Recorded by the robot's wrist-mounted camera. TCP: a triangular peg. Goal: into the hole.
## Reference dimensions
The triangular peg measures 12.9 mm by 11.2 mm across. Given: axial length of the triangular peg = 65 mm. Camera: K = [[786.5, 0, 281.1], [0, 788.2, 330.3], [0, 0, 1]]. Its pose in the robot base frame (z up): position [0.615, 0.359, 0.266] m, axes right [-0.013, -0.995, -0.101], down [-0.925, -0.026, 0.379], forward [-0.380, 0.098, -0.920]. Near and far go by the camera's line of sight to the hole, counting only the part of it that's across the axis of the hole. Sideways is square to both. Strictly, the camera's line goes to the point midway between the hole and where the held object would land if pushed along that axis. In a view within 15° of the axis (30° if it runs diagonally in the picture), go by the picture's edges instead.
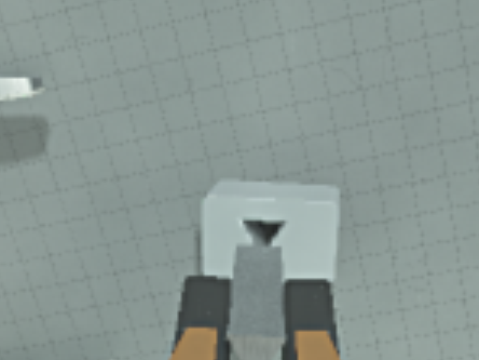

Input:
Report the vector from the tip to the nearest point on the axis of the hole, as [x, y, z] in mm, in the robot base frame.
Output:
[-0.7, 2.2, 0.0]

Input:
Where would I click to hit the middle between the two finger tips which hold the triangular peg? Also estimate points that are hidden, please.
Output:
(257, 308)

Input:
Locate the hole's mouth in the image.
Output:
(262, 234)

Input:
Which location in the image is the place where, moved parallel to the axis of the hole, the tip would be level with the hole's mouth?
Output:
(269, 232)

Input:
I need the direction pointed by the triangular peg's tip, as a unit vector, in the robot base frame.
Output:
[0.01, 0.12, -0.99]

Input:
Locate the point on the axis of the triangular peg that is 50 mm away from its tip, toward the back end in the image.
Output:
(256, 324)

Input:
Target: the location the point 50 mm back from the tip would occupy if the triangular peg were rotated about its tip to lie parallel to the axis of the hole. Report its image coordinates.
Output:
(229, 323)

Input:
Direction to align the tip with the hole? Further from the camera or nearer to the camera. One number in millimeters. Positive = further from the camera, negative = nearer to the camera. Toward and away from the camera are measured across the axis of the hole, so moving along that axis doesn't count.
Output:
1.6

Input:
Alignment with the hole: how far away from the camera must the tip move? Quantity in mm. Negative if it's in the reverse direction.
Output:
1.6

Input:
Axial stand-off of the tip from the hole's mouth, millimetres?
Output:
Hard to tell from this far: about 21 to 48 mm. A closer look would help.

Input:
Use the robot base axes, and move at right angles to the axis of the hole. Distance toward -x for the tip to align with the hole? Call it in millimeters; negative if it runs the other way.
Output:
0.7

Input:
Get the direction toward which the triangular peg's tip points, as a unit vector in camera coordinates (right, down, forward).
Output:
[-0.02, -0.39, 0.92]

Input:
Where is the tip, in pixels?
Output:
(258, 258)
